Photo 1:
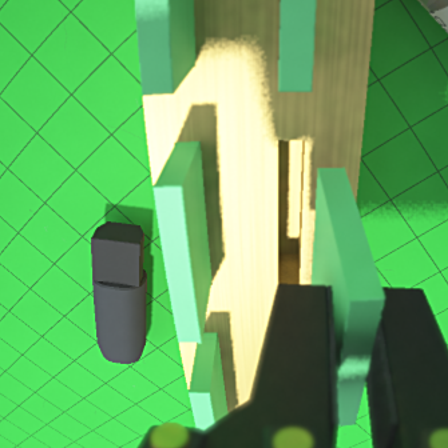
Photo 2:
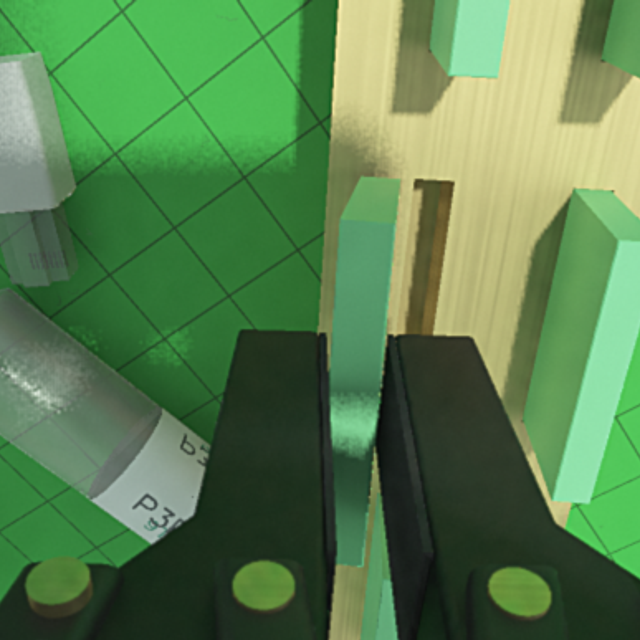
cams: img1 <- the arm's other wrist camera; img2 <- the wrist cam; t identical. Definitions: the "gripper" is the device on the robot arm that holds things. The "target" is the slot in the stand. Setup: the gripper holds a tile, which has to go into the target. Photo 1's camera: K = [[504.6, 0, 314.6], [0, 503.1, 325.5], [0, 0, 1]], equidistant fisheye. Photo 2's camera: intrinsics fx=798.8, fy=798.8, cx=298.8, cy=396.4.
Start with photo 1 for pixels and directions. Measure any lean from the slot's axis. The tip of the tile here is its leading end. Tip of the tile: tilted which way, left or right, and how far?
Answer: 3.8° to the left
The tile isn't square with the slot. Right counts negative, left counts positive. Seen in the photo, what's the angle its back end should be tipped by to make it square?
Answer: 3.8°
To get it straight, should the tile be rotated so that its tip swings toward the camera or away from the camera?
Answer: Away from the camera
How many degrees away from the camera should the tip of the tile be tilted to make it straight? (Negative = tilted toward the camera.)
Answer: 8.6°
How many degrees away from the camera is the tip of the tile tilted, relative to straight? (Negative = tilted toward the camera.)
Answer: -8.6°
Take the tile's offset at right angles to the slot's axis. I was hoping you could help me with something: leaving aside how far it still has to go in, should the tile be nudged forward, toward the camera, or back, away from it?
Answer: forward
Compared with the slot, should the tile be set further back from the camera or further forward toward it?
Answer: Further forward
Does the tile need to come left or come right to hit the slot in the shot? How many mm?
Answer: Left, 8.1 mm
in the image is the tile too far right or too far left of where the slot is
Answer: too far right
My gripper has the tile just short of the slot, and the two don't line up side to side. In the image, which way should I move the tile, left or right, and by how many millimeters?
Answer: Left, 8.1 mm
